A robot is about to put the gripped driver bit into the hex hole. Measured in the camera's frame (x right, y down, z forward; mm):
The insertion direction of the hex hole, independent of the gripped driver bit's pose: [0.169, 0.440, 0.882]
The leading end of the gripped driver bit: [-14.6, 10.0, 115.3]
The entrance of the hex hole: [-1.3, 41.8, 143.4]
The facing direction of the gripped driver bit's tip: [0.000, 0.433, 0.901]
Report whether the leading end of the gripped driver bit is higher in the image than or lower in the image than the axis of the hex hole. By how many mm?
Higher, 15.9 mm
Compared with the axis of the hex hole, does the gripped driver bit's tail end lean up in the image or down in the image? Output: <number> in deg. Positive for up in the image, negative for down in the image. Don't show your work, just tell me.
-1
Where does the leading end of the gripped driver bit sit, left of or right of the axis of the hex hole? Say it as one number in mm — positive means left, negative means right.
6.4
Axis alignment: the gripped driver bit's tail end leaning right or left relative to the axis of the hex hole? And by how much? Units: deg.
Right, 10°
